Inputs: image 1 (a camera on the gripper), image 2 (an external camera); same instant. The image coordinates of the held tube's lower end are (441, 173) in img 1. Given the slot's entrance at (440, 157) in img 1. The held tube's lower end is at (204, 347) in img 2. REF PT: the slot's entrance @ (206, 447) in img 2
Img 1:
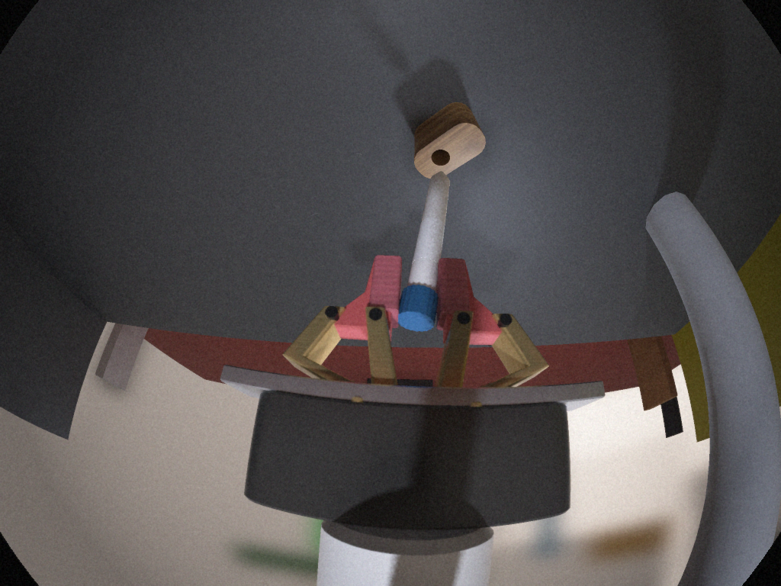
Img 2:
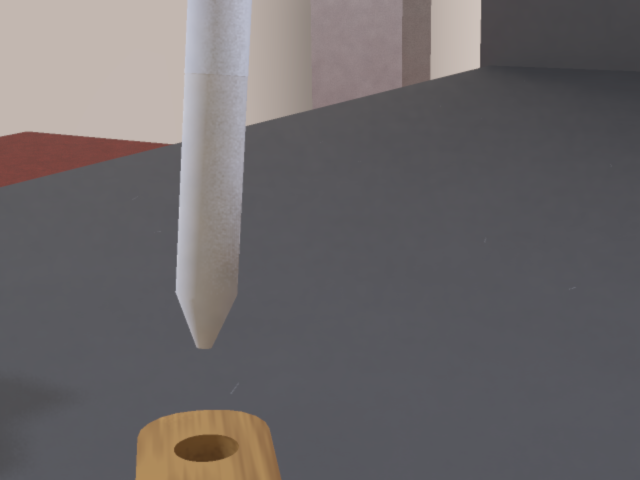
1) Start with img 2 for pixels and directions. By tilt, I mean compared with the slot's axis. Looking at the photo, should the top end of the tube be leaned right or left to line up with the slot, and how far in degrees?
Left, 5°
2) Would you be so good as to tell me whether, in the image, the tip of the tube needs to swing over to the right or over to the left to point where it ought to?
It needs to swing 5° over to the right.
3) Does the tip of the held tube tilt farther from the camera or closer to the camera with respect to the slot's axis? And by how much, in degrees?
Closer, 6°
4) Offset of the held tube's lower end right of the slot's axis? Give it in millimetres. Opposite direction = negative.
0
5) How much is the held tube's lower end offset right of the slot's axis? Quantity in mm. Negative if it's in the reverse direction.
0
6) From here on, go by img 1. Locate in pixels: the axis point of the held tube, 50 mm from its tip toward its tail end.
(432, 226)
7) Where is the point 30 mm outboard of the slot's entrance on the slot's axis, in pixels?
(444, 181)
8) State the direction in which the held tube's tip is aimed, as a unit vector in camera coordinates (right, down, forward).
[0.21, -0.81, 0.55]
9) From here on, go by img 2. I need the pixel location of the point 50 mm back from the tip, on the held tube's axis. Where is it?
(216, 77)
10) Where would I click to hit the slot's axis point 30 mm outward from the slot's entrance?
(200, 297)
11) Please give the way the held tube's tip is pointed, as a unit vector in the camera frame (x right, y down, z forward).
[-0.06, 0.99, 0.13]
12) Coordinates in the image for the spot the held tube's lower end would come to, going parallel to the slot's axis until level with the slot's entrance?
(208, 445)
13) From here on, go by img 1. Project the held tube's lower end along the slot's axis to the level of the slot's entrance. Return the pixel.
(439, 158)
